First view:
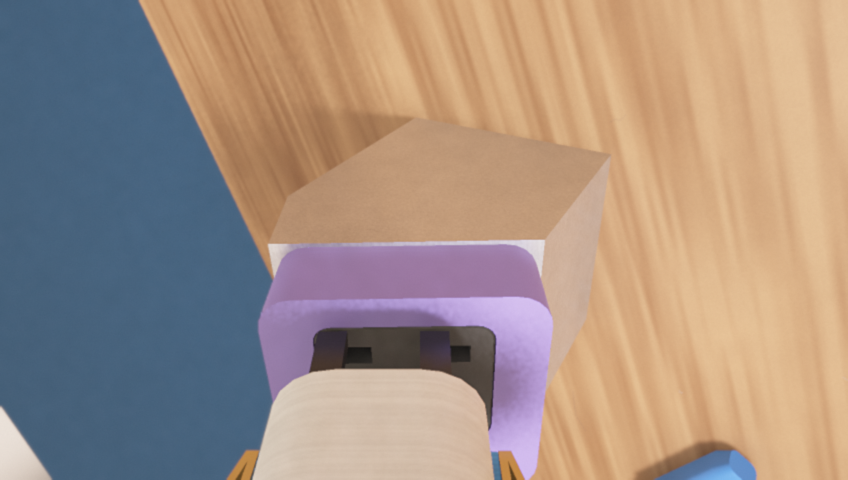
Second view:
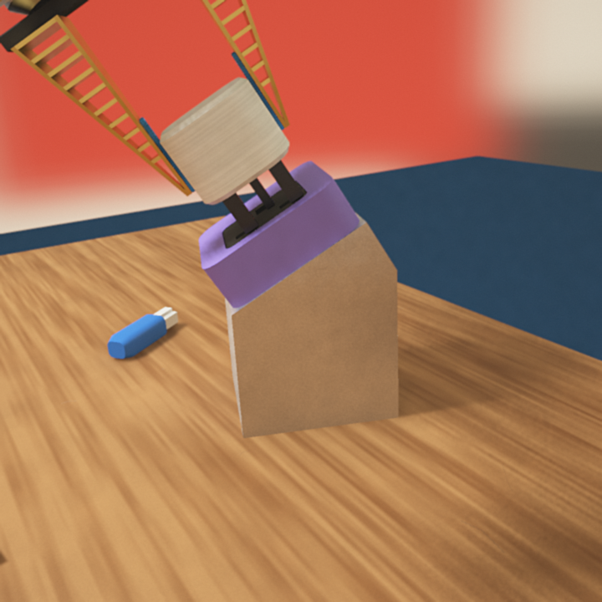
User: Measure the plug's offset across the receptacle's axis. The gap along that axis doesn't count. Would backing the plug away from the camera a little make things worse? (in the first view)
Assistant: No
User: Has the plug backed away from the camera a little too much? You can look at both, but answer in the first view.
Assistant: No
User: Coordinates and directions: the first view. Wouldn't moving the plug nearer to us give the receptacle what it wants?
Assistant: No
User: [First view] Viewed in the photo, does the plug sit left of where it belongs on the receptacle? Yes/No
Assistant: Yes
